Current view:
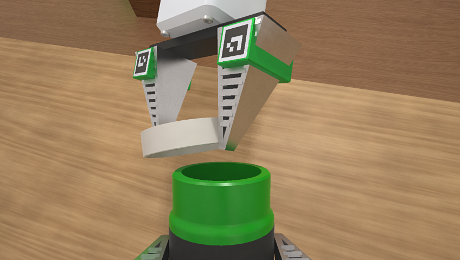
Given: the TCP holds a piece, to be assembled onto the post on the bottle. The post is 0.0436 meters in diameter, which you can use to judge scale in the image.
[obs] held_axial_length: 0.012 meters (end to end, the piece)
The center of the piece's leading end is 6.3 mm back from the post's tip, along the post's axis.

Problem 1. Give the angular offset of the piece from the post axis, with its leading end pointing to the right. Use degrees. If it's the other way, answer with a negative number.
8

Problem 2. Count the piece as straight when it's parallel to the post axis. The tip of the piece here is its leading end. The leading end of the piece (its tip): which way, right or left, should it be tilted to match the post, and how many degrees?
Left, 8°

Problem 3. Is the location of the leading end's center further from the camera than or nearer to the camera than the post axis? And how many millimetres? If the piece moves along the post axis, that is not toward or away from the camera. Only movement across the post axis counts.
Further, 19.1 mm

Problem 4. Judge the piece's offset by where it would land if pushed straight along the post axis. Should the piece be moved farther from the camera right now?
No

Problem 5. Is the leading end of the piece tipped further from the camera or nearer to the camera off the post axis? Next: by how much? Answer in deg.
Nearer, 13 deg

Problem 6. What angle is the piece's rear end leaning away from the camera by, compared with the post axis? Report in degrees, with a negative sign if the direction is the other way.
13
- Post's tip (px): [221, 170]
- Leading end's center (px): [192, 150]
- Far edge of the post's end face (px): [219, 161]
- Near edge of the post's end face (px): [224, 182]
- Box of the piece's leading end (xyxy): [143, 142, 237, 158]
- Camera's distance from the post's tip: 12.5 cm
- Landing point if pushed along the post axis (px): [192, 162]
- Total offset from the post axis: 23.7 mm
